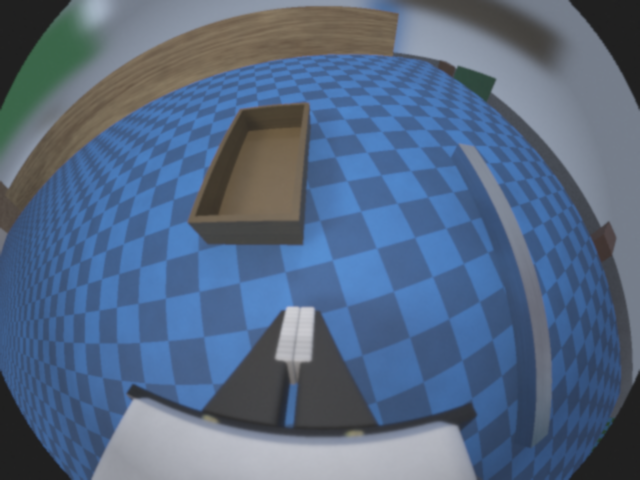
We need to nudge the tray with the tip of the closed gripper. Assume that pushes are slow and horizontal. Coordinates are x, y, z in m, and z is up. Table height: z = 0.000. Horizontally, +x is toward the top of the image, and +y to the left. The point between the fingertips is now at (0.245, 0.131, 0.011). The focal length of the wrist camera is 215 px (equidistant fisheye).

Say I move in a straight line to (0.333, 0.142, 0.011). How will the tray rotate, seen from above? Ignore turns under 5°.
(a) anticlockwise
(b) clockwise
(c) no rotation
a

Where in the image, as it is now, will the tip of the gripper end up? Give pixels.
(289, 178)

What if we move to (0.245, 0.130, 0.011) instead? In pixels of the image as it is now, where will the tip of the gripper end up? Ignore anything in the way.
(304, 320)

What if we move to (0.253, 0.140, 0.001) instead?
(287, 307)
